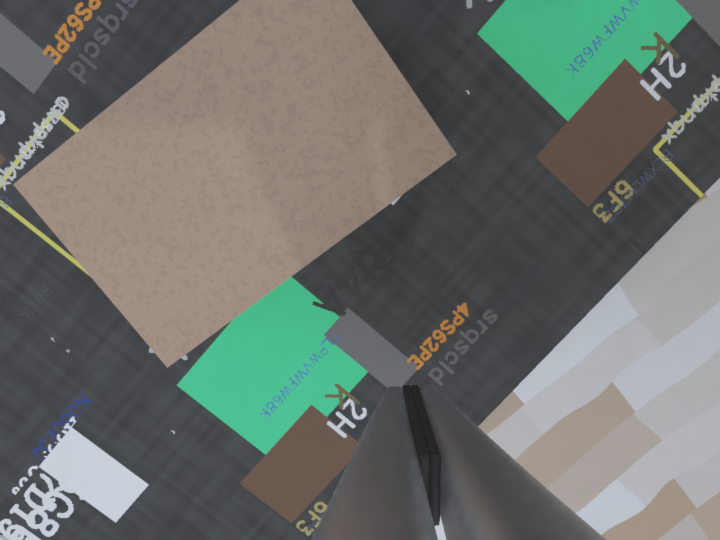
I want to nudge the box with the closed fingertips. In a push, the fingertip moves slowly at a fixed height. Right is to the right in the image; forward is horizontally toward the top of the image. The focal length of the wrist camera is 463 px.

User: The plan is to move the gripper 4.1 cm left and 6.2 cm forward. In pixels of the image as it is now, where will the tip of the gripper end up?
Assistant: [265, 198]

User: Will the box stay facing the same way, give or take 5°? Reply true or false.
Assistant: true

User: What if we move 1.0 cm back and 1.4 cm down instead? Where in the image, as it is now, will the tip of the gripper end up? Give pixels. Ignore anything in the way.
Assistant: [404, 421]
